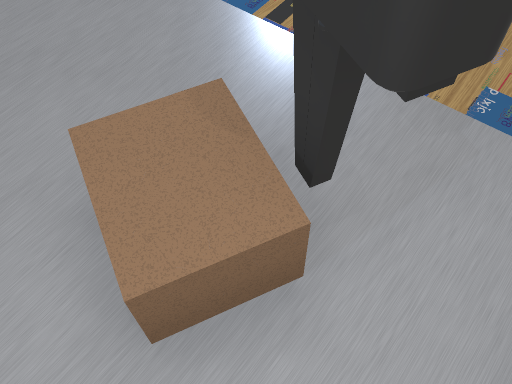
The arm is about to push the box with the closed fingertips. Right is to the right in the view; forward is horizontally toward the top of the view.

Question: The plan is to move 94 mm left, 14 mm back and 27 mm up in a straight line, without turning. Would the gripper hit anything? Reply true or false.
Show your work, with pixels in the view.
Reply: Path of the gripper's tip: (312, 174) to (88, 165)
Height above the table: 32 mm to 59 mm
After 16 mm, a finger hits the box at (261, 144).
Answer: true
